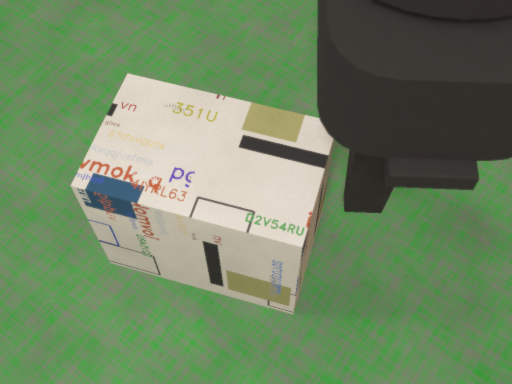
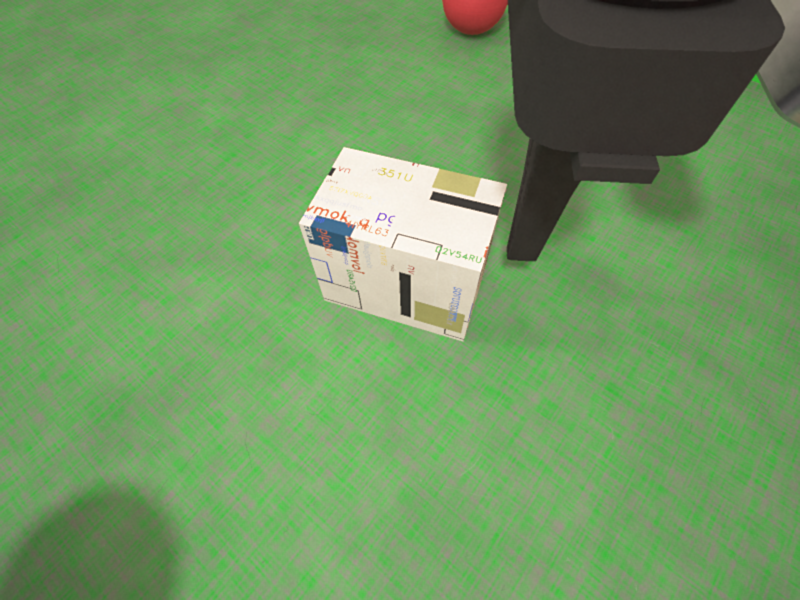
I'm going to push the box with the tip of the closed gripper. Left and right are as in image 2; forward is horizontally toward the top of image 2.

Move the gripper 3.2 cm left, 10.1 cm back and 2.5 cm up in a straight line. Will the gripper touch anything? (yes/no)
no
